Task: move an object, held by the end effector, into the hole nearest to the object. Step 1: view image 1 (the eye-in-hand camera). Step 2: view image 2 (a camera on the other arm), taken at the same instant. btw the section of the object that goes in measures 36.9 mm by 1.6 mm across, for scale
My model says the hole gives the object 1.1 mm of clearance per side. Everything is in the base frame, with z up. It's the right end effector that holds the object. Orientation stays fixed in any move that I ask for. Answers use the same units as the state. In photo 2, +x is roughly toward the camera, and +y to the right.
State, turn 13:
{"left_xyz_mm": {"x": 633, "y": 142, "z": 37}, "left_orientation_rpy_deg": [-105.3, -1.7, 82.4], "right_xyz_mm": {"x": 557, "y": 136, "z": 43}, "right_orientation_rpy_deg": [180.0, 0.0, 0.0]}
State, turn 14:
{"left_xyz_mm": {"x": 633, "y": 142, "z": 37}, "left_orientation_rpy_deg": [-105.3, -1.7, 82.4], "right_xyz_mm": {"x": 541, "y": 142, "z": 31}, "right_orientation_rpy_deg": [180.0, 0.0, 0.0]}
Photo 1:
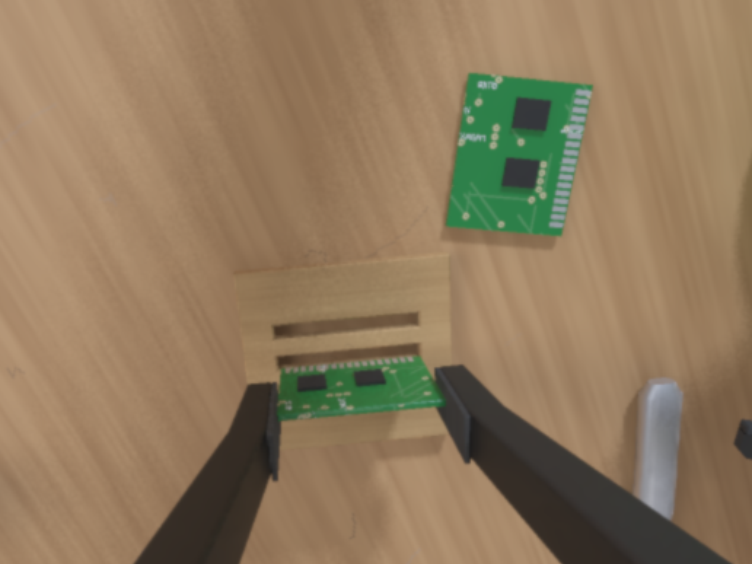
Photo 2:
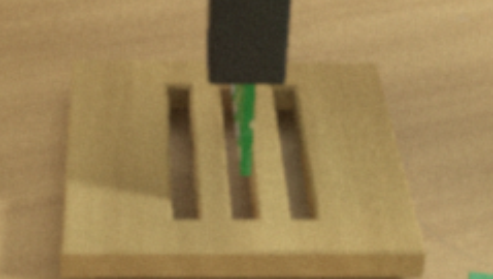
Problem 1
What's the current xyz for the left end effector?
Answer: {"x": 633, "y": 142, "z": 37}
